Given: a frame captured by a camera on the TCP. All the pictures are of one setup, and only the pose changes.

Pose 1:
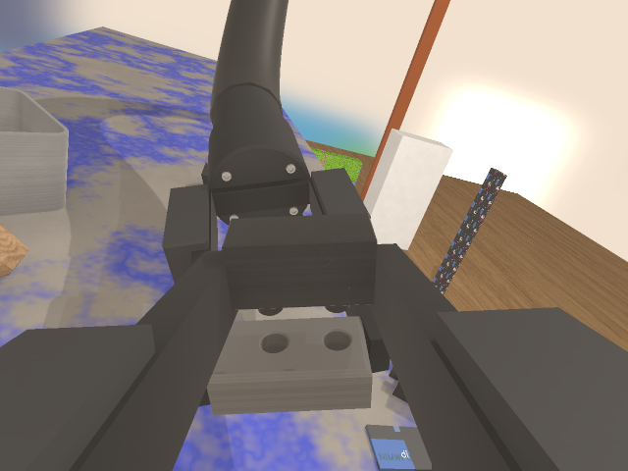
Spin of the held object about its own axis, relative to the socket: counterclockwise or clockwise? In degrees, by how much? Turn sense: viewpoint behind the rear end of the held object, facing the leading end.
0 degrees
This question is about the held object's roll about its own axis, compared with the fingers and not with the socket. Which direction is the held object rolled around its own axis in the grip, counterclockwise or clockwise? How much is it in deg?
0 degrees
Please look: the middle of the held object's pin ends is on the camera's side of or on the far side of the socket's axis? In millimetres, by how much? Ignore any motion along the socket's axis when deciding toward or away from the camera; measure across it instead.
0.0 mm
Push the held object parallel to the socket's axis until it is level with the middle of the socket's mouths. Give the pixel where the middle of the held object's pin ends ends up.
[305, 340]

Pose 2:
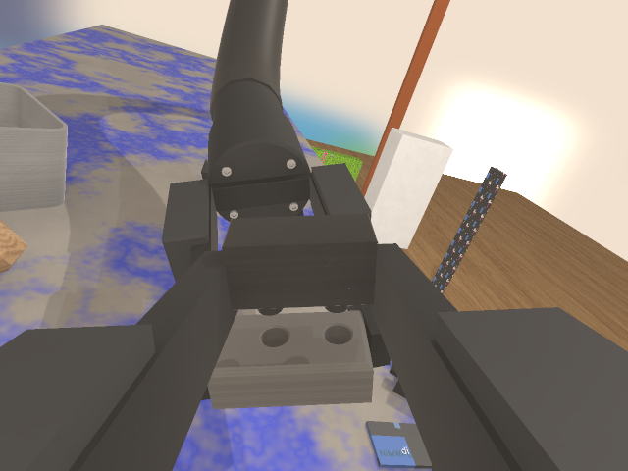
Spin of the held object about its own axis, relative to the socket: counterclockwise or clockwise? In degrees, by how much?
0 degrees
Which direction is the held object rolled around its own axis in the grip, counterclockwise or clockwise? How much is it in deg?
0 degrees
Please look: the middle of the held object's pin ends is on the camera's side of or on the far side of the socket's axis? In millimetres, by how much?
0.1 mm to the camera's side
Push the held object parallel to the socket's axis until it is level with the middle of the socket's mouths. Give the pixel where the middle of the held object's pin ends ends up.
[305, 335]

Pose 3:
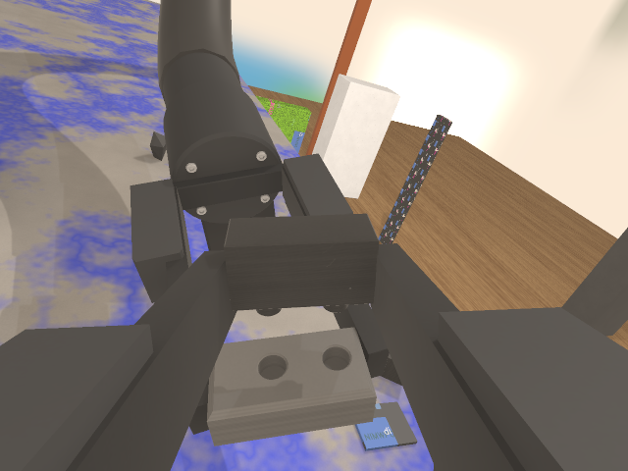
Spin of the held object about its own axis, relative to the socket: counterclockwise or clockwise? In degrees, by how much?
4 degrees clockwise
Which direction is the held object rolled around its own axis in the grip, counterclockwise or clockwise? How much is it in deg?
3 degrees counterclockwise
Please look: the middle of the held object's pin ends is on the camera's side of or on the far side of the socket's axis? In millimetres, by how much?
8.1 mm to the far side
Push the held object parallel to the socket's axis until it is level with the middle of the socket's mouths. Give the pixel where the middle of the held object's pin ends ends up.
[303, 340]
